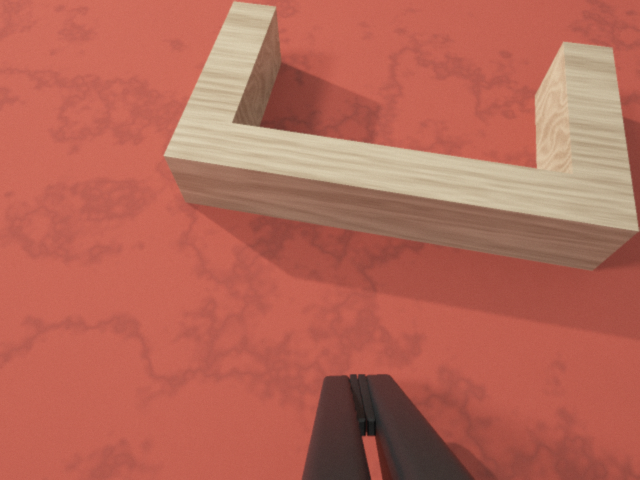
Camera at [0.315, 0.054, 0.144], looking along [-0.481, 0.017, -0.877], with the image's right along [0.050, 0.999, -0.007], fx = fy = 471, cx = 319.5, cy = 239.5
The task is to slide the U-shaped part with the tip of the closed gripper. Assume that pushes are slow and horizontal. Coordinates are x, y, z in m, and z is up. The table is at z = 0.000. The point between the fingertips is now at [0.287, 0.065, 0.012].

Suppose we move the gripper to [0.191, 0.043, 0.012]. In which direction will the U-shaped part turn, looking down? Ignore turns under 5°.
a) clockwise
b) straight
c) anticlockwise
a

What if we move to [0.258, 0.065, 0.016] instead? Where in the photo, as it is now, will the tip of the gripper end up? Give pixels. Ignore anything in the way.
[349, 276]

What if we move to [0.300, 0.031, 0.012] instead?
[231, 436]

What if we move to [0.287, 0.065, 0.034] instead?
[363, 359]

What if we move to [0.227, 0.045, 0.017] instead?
[280, 190]
